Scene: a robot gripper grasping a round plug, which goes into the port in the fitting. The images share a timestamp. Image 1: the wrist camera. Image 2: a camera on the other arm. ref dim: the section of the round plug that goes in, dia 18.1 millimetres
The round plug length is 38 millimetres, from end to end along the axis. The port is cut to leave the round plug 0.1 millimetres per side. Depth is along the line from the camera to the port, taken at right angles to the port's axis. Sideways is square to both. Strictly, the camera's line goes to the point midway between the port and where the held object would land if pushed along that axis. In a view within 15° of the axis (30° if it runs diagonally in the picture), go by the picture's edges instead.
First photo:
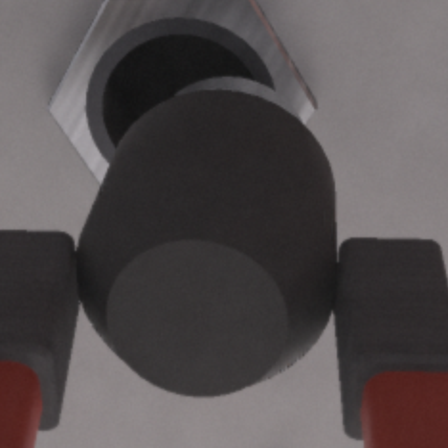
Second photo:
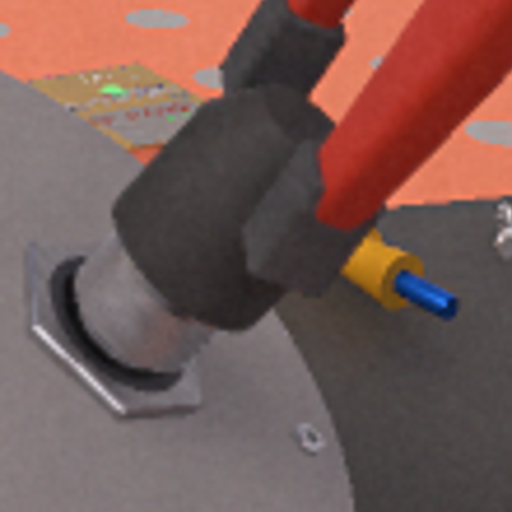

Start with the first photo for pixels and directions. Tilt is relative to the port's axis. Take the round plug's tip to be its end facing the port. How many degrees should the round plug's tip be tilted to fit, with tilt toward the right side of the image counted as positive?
-3.7°
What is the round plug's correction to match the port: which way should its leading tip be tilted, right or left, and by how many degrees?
Left, 3.7 degrees
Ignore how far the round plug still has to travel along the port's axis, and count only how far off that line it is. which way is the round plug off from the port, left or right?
right
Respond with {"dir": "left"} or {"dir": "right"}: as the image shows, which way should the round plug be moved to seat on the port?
{"dir": "left"}
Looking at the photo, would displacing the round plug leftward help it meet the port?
Yes
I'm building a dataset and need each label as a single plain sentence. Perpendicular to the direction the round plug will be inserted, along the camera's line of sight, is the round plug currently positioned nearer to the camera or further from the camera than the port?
It is positioned further from the camera.
